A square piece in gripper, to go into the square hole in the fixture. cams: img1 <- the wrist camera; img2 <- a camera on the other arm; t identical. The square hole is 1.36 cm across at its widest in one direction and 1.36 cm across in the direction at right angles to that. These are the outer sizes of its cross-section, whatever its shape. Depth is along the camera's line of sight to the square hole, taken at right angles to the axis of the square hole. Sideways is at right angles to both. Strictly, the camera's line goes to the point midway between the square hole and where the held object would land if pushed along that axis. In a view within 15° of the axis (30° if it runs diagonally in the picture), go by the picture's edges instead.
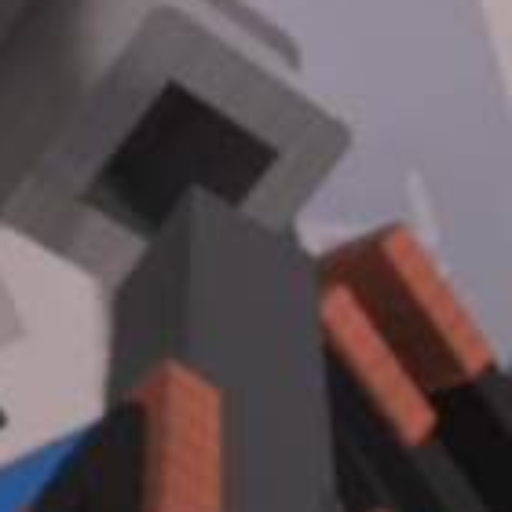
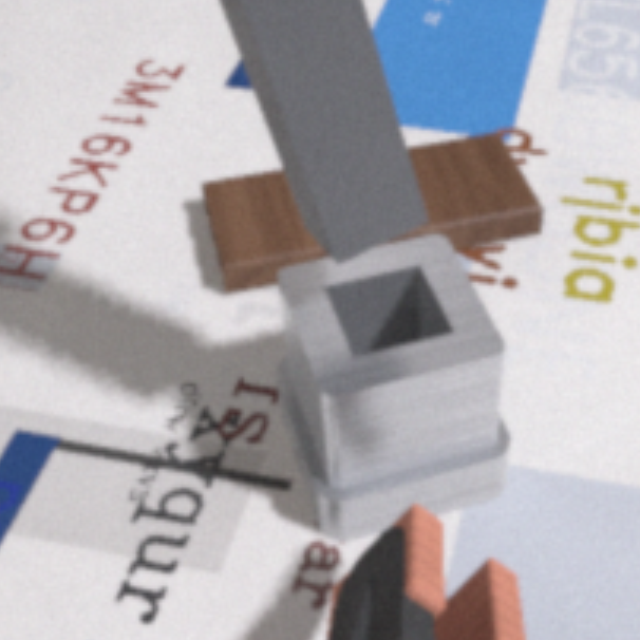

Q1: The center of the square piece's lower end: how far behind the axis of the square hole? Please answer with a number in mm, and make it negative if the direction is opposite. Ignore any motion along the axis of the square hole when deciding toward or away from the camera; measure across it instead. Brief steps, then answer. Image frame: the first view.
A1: The first view: tip at (214, 272), square hole at (181, 175)
The second view: tip at (365, 224), square hole at (388, 309)
Let g be the gap along the axis, d the offset away from the first view's camera, and s the offset to the right in the first view
s ≈ -2.5 mm
In the first view it looks 8.1 mm out along the axis: 0.51 g + 0.86 d + 0.01 s = 8.1
In the second view it looks 10.2 mm out along the axis: 0.71 g - 0.7 d - 0.03 s = 10.2
Solving: g = 14.9 mm, d = 0.6 mm
Answer: +0.6

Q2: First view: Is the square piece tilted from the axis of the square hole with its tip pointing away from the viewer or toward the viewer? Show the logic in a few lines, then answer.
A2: Tip at (214, 272)
10 mm back along its center line: (213, 330)
If it were straight, that would be at (253, 328)
The difference has a component of 17.8 px toward the viewer
At about 10.4 px/mm, that's 17.8 / 10.4 = 1.7 mm
Its tail end leans asin(1.7 / 10) = 10° that way, so its tip points away from the viewer
Answer: Away

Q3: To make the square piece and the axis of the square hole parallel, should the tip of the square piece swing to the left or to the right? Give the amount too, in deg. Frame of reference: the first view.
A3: 15 degrees left

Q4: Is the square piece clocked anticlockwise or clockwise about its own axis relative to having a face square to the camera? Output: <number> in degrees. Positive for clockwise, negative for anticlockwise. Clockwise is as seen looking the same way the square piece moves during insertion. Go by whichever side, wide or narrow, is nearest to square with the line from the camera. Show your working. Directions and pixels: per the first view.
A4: Across its tip, its midline runs from (153, 237) to (273, 306)
Square to the camera, that would run from (142, 271) to (285, 272)
So it's rolled about 33° clockwise
Answer: +33
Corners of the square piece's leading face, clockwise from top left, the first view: (192, 182), (313, 253), (234, 358), (115, 290)
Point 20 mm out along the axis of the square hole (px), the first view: (254, 276)
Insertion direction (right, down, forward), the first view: [-0.31, -0.39, 0.87]
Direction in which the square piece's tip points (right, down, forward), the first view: [0.00, -0.40, 0.92]
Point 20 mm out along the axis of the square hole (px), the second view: (385, 187)
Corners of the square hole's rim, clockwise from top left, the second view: (323, 287), (420, 264), (454, 332), (353, 357)
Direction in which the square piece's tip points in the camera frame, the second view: [0.25, 0.77, 0.59]
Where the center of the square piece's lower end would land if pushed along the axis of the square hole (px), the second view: (369, 313)
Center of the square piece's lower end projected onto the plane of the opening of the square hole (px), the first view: (162, 197)
